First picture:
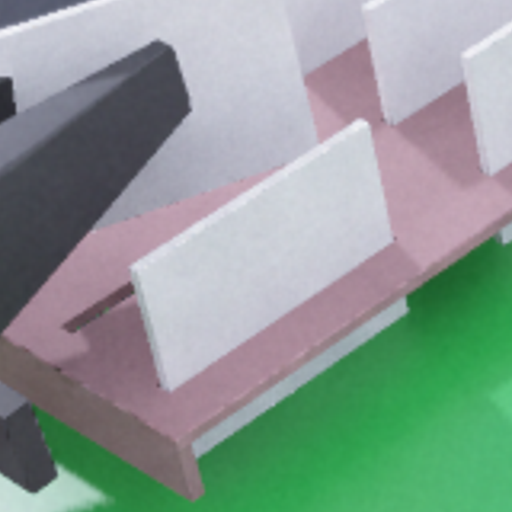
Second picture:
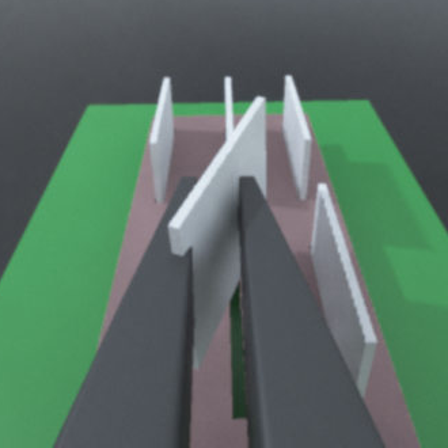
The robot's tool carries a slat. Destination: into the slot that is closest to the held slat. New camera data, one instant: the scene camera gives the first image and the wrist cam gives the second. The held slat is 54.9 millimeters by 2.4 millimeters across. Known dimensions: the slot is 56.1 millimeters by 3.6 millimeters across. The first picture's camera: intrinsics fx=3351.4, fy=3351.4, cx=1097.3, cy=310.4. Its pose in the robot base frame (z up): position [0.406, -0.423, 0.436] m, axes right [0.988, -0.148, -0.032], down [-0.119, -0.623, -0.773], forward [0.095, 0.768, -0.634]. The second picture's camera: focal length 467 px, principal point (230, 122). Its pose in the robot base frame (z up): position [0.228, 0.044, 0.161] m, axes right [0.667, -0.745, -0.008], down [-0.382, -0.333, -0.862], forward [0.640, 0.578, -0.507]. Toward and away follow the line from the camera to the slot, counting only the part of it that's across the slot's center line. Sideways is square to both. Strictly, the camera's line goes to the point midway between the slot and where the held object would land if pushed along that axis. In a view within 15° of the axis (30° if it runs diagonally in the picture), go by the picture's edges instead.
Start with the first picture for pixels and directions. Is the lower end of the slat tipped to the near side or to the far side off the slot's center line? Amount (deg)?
near side, 2 degrees
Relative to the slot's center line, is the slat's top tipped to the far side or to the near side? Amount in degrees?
far side, 2 degrees
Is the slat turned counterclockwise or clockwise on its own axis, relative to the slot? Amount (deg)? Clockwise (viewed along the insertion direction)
clockwise, 22 degrees
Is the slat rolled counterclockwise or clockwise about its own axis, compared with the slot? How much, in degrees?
clockwise, 22 degrees
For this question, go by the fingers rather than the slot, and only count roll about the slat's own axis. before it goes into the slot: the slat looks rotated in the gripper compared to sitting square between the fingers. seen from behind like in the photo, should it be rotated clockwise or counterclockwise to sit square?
counterclockwise
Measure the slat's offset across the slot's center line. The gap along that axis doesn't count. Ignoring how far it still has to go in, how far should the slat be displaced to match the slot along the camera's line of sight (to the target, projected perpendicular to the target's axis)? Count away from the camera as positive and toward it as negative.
-2.1 mm
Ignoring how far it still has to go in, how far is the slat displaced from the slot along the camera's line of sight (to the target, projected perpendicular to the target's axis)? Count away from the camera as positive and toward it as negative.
+2.1 mm
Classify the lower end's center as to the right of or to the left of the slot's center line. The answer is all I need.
right
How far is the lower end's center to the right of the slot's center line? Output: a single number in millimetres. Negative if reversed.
2.7
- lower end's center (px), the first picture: (182, 197)
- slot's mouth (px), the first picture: (182, 254)
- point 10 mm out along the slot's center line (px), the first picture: (171, 213)
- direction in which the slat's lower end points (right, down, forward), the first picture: [0.06, 0.78, 0.62]
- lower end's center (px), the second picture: (234, 281)
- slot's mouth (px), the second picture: (235, 318)
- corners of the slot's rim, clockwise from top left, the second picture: (227, 247), (238, 247), (247, 418), (232, 419)
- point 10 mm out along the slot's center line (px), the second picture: (235, 295)
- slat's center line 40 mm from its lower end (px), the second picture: (227, 169)
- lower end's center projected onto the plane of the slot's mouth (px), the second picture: (234, 308)
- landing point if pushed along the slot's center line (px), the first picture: (194, 245)
